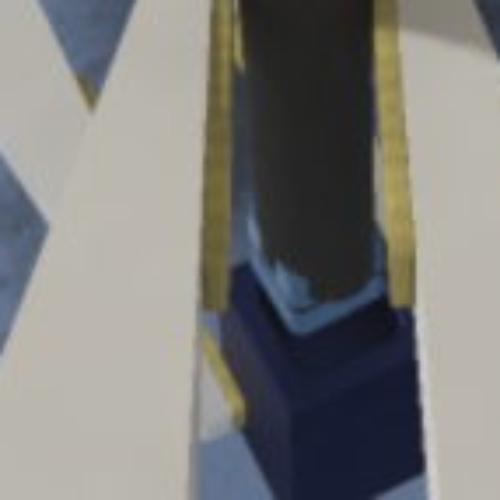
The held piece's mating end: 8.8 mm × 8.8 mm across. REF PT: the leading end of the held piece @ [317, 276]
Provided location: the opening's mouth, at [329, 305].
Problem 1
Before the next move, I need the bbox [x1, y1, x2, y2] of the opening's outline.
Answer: [254, 238, 406, 375]
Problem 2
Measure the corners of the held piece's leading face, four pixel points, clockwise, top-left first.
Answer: [250, 260], [336, 216], [385, 292], [297, 338]
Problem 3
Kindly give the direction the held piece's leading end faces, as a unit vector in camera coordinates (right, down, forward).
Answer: [0.01, 0.70, 0.71]
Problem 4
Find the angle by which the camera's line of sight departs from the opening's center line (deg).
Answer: 30°
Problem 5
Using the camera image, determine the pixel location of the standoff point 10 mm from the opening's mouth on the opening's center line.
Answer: [329, 245]
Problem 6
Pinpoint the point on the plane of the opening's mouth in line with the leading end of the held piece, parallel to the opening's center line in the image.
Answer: [318, 346]
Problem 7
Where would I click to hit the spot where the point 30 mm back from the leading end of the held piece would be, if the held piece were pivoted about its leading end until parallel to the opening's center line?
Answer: [314, 69]
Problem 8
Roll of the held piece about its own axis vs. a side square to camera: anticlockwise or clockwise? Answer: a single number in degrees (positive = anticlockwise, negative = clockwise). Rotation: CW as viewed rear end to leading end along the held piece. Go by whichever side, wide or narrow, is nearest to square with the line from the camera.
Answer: 26
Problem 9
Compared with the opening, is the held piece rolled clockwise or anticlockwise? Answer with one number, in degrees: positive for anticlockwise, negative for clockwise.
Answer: 3
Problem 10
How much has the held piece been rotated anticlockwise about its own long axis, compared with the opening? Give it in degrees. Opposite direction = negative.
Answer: 3
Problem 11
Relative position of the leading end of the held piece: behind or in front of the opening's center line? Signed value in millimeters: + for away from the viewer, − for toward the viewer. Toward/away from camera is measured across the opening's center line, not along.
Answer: -4.0
